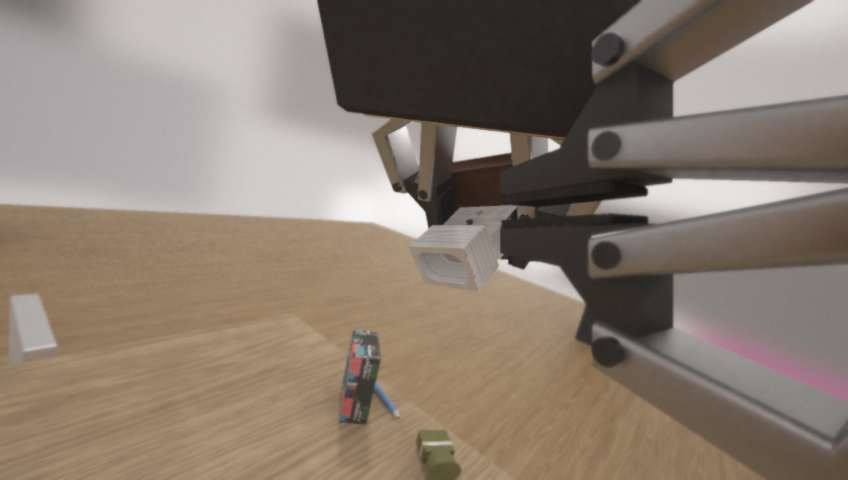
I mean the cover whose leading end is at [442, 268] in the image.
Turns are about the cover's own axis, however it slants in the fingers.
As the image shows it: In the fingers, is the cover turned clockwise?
No
